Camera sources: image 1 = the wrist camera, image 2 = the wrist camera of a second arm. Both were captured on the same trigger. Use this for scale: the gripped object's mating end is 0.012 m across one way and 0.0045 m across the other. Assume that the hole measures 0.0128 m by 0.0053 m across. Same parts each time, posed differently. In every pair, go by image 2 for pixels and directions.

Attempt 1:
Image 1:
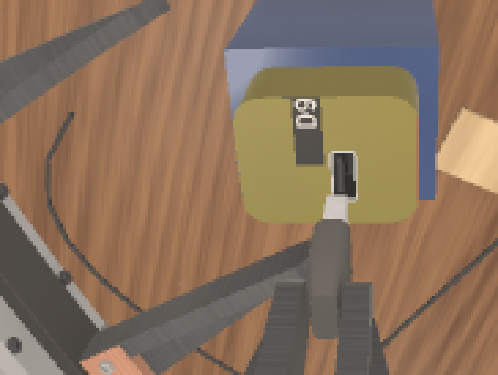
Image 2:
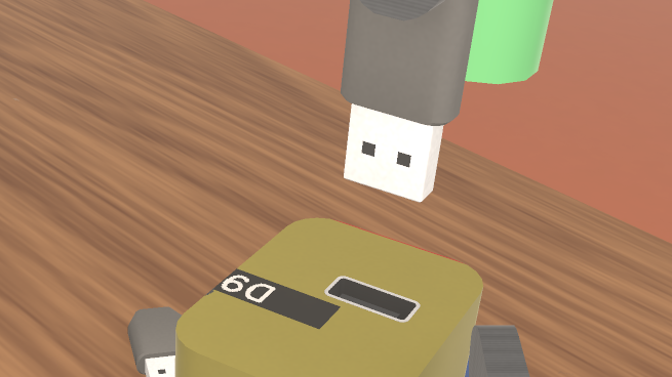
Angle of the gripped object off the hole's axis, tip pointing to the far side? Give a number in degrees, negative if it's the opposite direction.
0

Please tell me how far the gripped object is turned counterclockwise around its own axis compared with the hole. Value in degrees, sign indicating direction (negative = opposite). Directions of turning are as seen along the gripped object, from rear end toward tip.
0

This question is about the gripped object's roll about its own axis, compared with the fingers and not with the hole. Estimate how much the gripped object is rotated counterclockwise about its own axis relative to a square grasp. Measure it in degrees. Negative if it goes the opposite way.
0

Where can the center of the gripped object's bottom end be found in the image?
x=387, y=185

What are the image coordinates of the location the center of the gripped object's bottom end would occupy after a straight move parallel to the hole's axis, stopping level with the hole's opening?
x=372, y=298

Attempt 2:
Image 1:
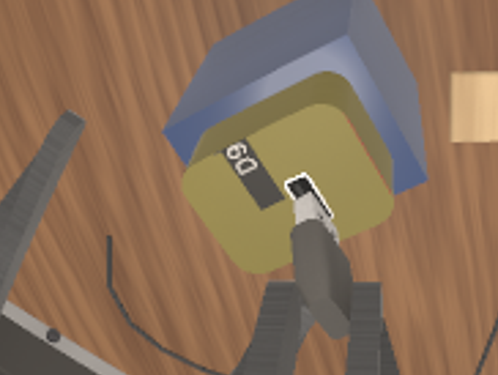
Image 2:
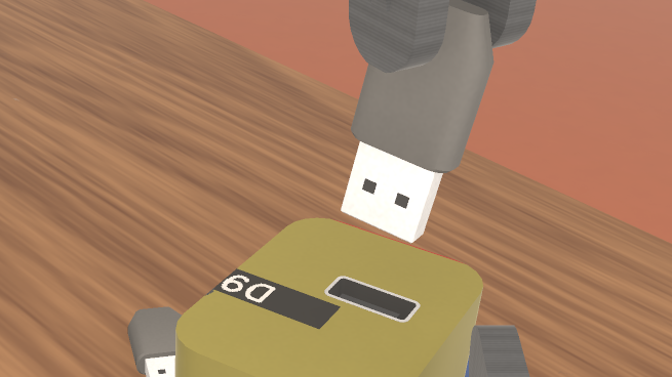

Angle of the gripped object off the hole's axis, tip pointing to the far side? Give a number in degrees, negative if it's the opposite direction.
-4

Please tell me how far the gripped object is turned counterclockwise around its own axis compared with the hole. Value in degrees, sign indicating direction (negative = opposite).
-1

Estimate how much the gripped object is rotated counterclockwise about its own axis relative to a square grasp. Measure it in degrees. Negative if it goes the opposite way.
+25

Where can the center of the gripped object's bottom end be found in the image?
x=381, y=223

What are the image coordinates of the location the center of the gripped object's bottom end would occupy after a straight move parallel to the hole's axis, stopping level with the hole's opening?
x=372, y=285

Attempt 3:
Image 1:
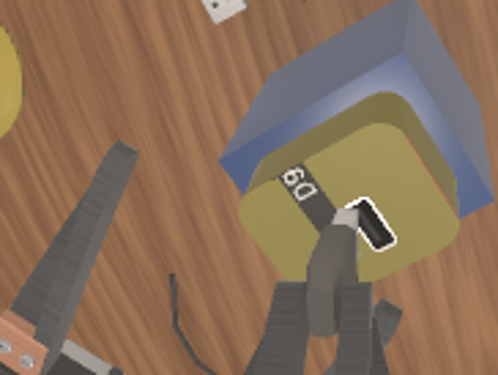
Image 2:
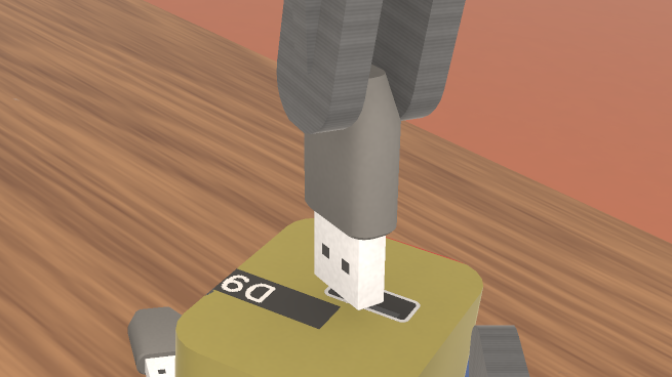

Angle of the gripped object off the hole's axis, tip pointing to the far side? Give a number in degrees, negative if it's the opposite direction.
-2

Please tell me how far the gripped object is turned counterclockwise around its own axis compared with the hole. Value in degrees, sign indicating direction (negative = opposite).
-31

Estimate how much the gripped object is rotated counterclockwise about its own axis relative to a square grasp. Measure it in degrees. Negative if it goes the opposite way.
0

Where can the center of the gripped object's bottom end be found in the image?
x=348, y=288

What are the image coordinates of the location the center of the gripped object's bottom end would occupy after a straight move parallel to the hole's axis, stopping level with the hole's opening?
x=346, y=307

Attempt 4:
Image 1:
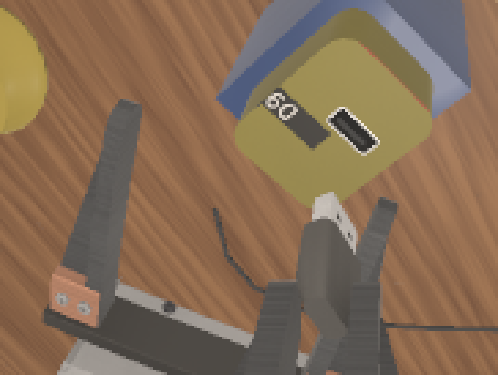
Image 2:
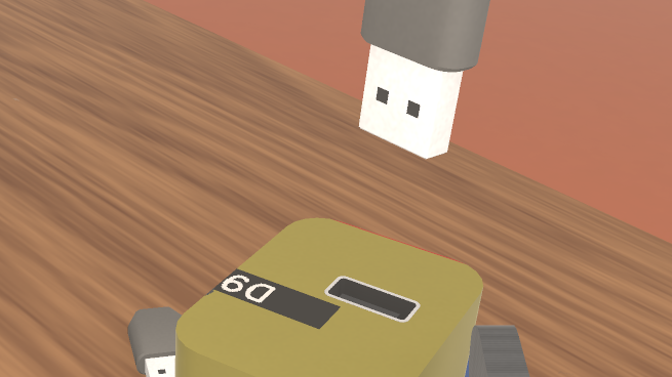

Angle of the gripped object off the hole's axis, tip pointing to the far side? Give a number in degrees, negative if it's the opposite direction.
-4

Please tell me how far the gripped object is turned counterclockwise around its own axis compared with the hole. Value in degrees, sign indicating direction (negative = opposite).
-18

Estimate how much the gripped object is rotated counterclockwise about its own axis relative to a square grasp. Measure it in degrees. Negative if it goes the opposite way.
+24

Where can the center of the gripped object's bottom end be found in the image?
x=402, y=140

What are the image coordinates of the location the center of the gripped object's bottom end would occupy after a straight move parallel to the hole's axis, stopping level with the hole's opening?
x=376, y=317

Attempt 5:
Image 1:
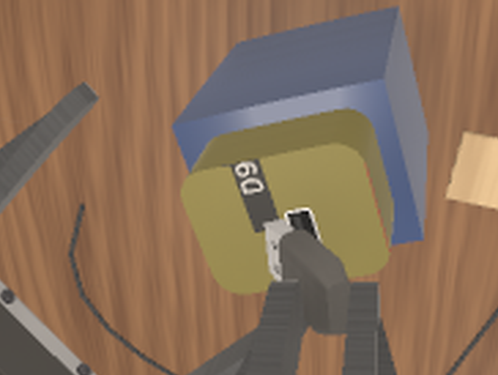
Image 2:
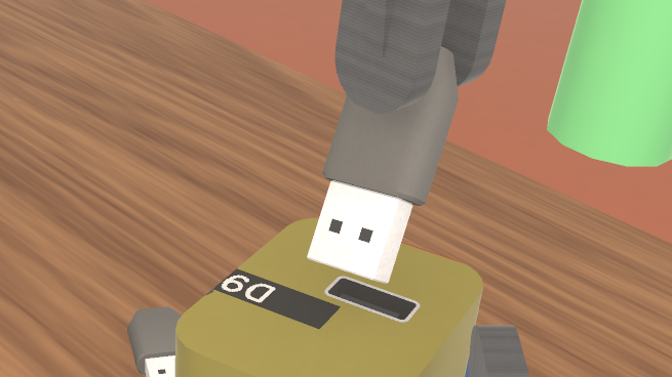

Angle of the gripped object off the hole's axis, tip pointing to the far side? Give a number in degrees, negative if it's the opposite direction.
-32

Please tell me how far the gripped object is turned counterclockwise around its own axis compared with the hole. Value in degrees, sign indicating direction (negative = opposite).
-13

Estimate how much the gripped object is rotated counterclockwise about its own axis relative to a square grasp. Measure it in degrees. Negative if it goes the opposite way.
+2

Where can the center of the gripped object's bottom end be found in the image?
x=346, y=271

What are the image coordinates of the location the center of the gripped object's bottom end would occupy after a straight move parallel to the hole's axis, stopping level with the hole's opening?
x=342, y=309

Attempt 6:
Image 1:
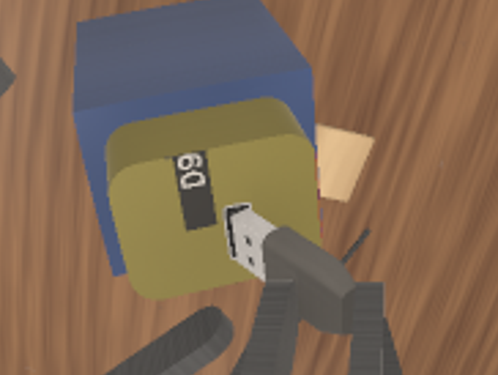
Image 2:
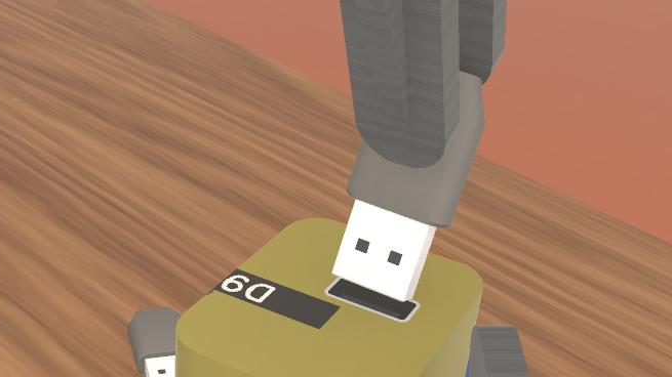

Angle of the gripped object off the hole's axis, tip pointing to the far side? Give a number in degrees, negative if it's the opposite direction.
-23

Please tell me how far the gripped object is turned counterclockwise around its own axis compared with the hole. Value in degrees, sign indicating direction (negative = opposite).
0

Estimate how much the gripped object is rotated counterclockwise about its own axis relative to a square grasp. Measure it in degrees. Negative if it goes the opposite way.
-2

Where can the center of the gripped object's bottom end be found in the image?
x=371, y=287

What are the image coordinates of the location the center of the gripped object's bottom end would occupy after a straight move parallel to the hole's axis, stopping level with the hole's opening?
x=369, y=297
